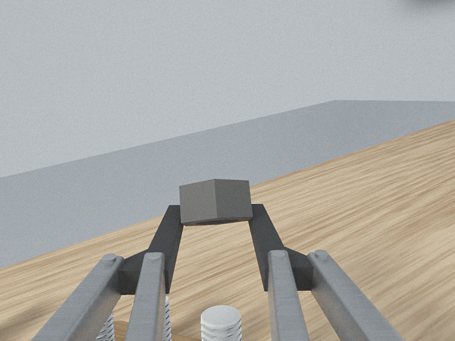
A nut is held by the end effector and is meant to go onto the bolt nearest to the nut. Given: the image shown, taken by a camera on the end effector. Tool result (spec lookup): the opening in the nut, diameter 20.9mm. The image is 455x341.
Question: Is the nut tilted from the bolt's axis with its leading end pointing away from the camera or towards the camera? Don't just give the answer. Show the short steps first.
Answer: If it were straight, the nut would be seen about 78° from end-on
It's seen about 95° from end-on
Its back end leans 95 - 78 = 17° away from the camera, so its leading end points towards the camera
So: towards

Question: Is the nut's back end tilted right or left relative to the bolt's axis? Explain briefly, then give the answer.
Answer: Leading end at (217, 222)
10 mm back along its center line: (215, 201)
If it were straight, that would be at (216, 201)
The difference has a component of 0.8 px left
At about 2.1 px/mm, that's 0.8 / 2.1 = 0.4 mm
Its back end leans asin(0.4 / 10) = 2° that way, so its leading end points right
So: left

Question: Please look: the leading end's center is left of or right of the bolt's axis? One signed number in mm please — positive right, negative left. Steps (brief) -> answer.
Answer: Leading end at (217, 222), bolt at (220, 314)
Gap along the axis ≈ 44.9 mm
Pushed straight on, it lands at (220, 314)
Its miss has a component of 0.3 px right
Scale that way ≈ 2.08 px/mm
Offset = 0.3 / 2.08 = 0.1 mm
So: 0.1
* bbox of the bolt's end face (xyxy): [201, 305, 239, 324]
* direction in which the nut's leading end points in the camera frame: [0.09, 0.97, -0.24]
